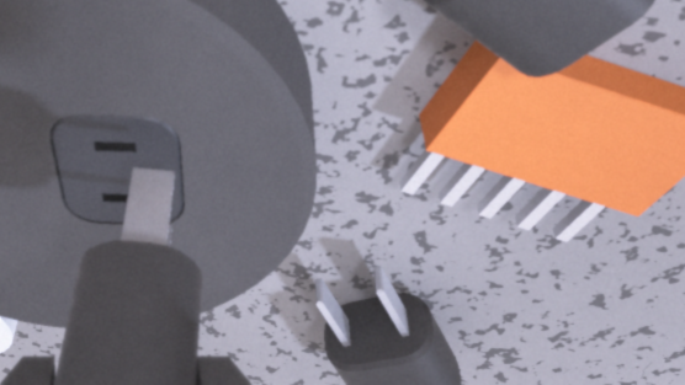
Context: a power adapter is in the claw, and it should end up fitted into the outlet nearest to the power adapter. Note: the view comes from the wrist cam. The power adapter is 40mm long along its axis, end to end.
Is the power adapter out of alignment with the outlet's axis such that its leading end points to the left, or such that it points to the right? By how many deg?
0 degrees
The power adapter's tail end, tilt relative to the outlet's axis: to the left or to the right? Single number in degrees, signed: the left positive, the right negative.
0
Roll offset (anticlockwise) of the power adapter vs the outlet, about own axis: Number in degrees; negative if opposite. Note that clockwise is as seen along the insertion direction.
-5
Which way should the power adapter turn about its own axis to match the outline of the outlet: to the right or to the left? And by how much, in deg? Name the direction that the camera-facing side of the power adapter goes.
5 degrees left
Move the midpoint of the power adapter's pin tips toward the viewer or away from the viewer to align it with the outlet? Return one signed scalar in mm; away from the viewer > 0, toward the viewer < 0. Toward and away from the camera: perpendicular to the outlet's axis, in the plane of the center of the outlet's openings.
+4
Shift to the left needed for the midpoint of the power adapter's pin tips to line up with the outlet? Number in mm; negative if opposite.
+6
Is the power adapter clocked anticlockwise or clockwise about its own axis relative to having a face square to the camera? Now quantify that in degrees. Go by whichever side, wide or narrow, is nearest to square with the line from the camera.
4 degrees anticlockwise
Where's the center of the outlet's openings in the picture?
(118, 173)
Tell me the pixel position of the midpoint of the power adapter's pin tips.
(153, 198)
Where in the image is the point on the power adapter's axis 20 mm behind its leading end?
(138, 308)
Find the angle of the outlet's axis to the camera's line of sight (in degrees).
48
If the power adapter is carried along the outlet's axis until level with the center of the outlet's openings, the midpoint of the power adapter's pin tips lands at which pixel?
(158, 161)
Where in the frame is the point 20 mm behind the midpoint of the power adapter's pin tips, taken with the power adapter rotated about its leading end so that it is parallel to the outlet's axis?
(138, 308)
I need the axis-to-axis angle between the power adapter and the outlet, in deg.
0
